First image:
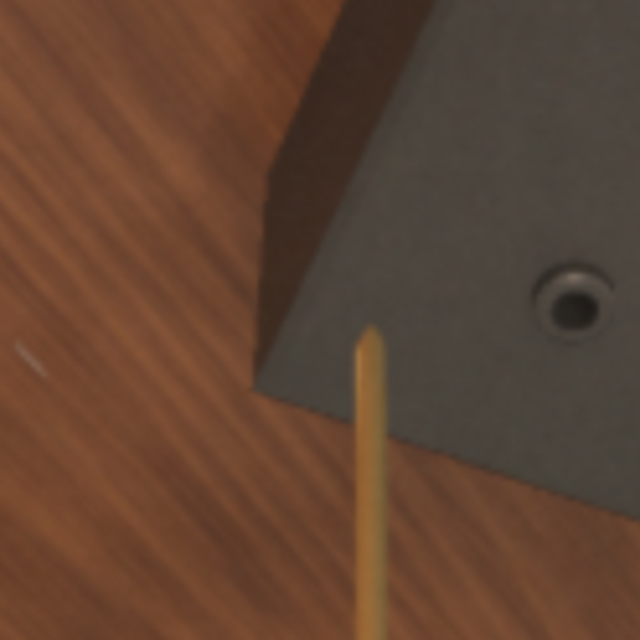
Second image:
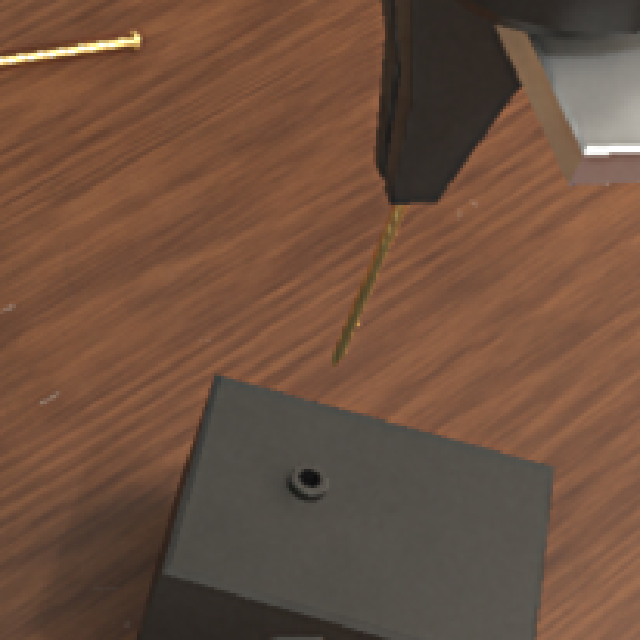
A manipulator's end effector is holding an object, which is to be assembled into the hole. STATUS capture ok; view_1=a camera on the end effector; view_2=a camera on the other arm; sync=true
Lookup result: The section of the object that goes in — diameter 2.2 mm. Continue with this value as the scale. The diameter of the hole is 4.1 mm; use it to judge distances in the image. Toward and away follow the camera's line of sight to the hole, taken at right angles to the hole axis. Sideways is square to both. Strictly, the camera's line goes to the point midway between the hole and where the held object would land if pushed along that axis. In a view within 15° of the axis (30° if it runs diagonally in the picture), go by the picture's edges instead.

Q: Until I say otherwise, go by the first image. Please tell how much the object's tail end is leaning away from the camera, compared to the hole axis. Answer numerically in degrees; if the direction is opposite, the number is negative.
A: 0
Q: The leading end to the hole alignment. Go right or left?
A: Right
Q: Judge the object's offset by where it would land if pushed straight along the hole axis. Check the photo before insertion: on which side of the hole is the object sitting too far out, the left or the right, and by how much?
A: The left, 16.8 mm
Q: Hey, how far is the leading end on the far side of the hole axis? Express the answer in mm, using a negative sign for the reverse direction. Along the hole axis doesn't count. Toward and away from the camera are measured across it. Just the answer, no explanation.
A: -7.1
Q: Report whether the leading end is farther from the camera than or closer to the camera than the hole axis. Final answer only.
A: Closer
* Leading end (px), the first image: x=371, y=325
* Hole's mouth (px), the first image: x=575, y=311
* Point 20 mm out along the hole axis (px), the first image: x=593, y=454
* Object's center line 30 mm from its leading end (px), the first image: x=371, y=568
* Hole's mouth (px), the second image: x=310, y=478
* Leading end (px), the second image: x=333, y=366
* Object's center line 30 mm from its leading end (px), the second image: x=382, y=248
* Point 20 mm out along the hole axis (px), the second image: x=341, y=407
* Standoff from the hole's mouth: 10.5 mm
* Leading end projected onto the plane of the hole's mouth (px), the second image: x=317, y=403
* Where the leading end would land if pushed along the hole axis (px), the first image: x=371, y=255
